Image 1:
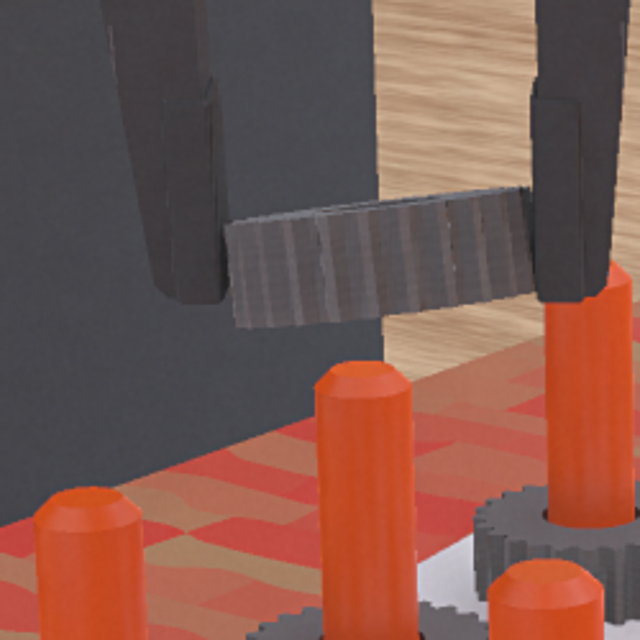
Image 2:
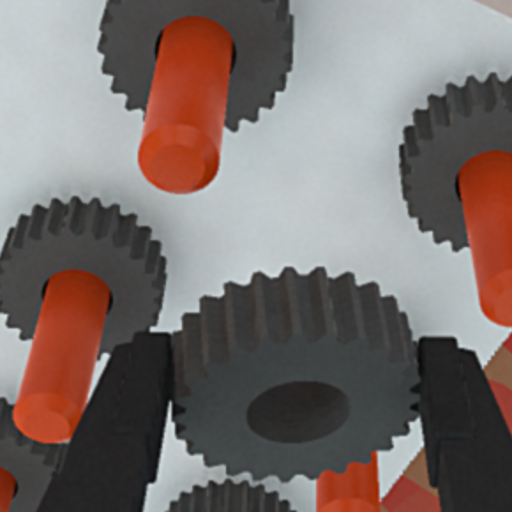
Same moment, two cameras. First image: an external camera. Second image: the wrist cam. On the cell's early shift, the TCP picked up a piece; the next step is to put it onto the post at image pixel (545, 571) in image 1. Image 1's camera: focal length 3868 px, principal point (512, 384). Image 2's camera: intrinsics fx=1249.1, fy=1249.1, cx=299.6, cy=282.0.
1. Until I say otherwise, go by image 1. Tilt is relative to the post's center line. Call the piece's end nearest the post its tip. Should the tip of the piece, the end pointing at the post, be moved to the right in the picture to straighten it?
No

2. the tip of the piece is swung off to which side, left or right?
right

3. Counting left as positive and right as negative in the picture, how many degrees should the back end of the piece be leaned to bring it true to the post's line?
-5°

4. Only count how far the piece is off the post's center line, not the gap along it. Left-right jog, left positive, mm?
-15.1 mm

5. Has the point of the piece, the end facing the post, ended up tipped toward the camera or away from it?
Toward the camera

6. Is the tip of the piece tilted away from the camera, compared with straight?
No

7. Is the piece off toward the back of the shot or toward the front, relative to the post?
Toward the back
